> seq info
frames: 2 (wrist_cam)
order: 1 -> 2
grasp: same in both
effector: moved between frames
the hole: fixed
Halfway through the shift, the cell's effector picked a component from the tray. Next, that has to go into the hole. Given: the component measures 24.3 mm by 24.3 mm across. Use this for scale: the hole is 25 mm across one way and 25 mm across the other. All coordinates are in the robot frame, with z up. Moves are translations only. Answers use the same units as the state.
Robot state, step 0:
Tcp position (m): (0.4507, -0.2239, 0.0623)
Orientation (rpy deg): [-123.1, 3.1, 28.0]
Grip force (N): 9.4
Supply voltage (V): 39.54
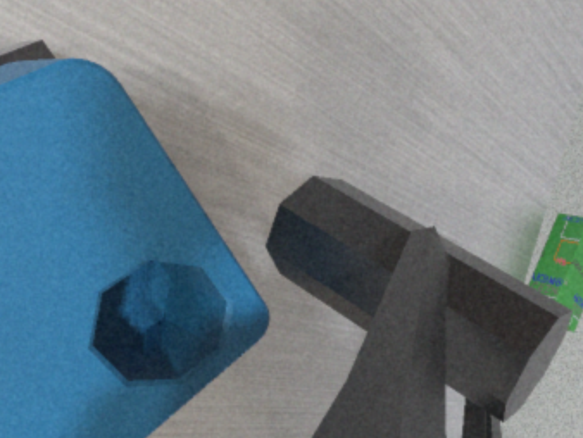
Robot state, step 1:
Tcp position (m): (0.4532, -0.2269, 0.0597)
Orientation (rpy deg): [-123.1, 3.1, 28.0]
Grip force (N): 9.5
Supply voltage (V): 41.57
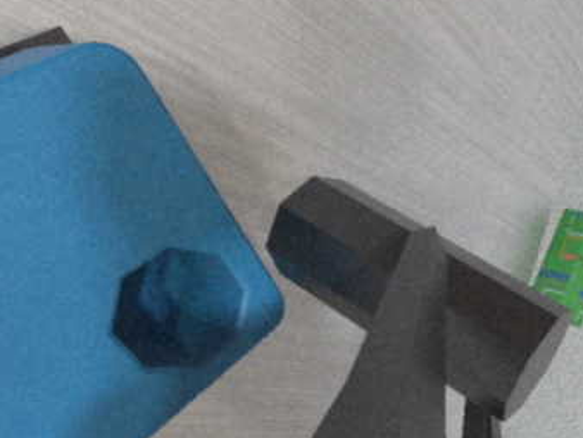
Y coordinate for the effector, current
-0.2269 m
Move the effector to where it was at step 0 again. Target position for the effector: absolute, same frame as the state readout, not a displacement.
(0.4507, -0.2239, 0.0623)
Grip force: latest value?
9.5 N
